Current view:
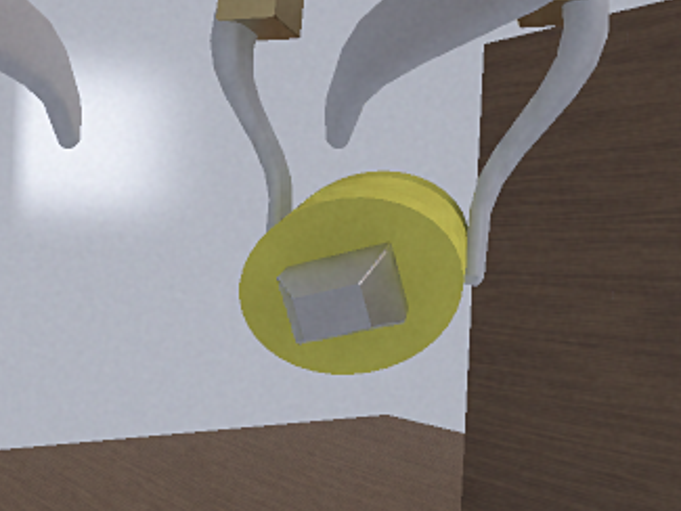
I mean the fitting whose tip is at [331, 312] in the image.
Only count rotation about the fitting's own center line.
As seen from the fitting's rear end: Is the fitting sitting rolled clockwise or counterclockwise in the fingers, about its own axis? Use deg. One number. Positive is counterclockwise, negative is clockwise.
-16
